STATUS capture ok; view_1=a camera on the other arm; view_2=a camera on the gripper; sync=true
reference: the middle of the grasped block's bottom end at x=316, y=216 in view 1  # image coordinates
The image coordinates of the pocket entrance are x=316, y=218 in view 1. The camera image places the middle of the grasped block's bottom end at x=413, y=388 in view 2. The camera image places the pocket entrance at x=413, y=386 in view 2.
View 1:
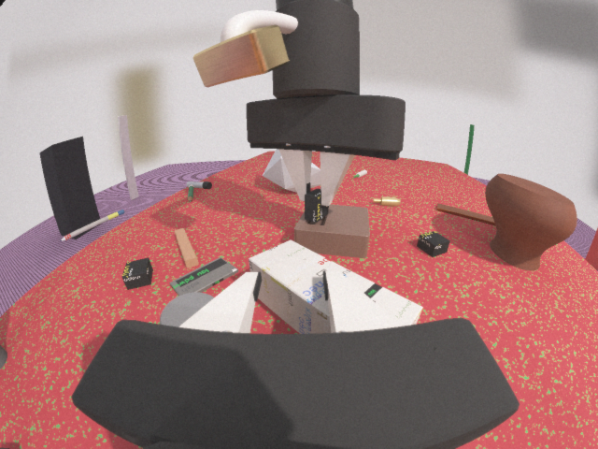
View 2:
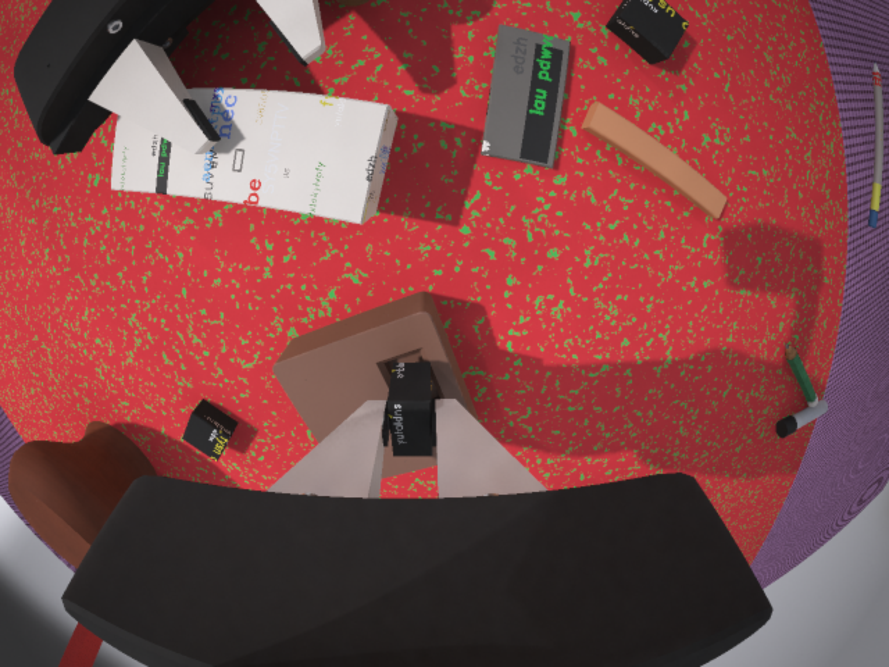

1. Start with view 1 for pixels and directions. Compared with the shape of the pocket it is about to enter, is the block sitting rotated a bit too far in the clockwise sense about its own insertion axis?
Yes
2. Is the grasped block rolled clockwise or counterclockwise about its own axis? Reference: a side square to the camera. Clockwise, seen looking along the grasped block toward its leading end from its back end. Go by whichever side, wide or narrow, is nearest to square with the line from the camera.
clockwise
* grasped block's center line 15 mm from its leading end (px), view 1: x=317, y=201
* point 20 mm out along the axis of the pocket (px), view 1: x=317, y=197
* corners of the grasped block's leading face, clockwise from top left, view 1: x=305, y=219, x=316, y=212, x=327, y=214, x=316, y=222
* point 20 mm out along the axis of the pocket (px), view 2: x=411, y=421
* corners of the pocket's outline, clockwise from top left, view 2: x=383, y=365, x=419, y=353, x=442, y=405, x=408, y=415
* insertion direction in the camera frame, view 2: [-0.02, -0.43, 0.90]
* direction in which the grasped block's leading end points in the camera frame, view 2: [-0.02, -0.43, 0.90]
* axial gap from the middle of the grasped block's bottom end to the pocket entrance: 1.6 mm
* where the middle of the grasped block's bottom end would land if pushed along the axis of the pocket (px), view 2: x=413, y=386
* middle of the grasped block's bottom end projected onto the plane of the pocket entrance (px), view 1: x=316, y=218
